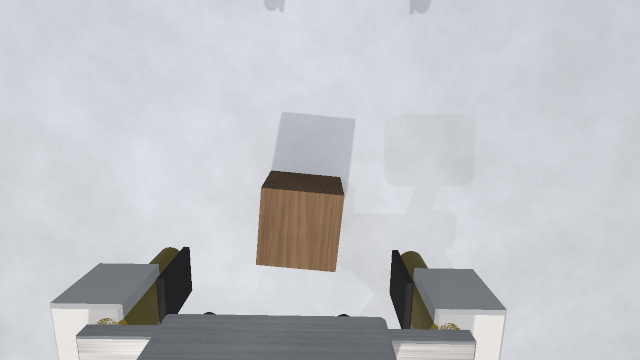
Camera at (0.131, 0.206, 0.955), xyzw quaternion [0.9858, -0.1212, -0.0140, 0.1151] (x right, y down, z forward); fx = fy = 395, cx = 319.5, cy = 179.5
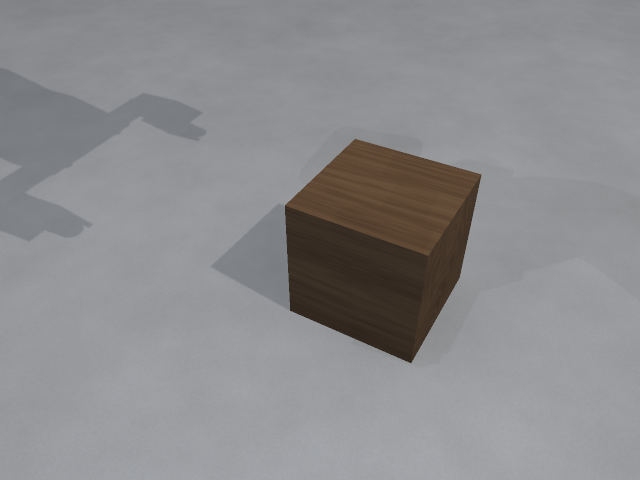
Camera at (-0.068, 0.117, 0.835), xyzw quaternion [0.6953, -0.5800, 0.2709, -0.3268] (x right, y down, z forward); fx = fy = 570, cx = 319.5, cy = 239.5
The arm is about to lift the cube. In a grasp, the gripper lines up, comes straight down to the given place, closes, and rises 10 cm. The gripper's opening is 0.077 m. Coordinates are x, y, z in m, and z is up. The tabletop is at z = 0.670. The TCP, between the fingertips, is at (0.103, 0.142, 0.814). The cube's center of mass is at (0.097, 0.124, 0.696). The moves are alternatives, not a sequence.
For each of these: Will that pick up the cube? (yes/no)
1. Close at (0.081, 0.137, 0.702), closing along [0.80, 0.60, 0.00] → no
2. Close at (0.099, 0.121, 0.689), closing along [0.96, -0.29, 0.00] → yes
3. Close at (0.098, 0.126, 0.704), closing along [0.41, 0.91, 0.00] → yes
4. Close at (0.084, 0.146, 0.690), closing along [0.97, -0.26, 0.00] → no
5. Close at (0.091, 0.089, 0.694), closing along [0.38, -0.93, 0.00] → no
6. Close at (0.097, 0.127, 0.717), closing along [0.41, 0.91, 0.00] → yes
